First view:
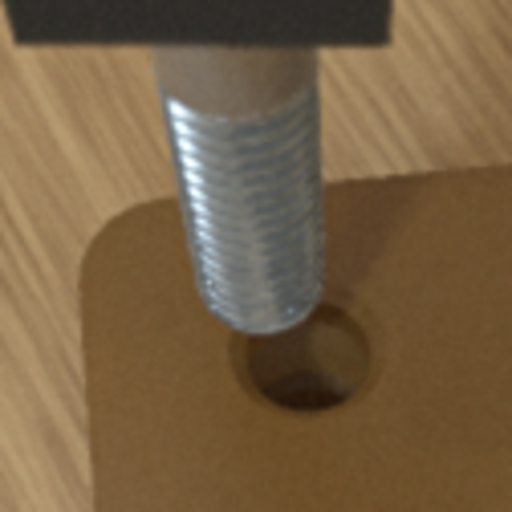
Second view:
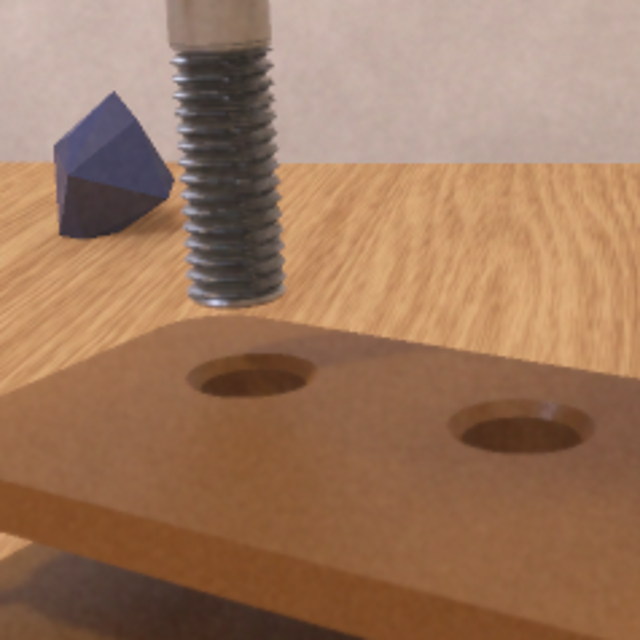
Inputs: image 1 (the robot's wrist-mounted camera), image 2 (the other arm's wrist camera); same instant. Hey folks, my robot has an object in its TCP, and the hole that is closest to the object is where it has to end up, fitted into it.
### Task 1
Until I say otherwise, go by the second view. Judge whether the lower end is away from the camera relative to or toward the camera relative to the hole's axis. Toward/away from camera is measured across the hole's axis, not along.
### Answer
away
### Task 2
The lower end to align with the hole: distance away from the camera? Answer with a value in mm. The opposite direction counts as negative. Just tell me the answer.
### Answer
-6
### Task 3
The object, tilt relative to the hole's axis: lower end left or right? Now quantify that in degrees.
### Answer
0.6° right
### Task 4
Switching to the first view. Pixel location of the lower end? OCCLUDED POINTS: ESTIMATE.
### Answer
(262, 279)
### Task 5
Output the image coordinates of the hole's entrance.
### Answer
(307, 347)
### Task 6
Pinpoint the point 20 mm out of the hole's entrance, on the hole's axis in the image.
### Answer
(304, 264)
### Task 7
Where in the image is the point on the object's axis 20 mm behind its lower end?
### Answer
(250, 181)
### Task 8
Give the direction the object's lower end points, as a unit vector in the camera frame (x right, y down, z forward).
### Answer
[-0.02, 0.33, 0.95]
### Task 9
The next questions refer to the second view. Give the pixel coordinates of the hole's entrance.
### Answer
(252, 374)
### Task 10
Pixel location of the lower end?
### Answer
(237, 295)
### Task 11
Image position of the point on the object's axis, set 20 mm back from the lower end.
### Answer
(229, 171)
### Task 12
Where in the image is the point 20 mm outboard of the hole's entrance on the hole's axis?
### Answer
(245, 251)
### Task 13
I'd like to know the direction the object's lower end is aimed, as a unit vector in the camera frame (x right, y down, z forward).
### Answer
[0.05, 0.96, 0.27]
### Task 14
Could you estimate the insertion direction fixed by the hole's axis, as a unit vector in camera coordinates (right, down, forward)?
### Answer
[0.04, 0.96, 0.27]
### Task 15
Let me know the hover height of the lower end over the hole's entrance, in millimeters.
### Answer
11
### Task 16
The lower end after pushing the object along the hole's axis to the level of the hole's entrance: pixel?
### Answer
(241, 362)
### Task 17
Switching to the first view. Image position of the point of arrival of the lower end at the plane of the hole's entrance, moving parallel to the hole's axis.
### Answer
(266, 325)
